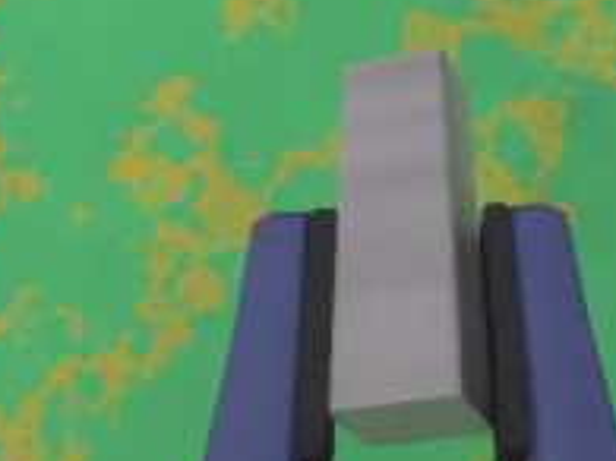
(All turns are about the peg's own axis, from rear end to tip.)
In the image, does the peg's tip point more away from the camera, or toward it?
away

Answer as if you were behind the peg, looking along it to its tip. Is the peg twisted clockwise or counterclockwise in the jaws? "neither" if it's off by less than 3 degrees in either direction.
counterclockwise
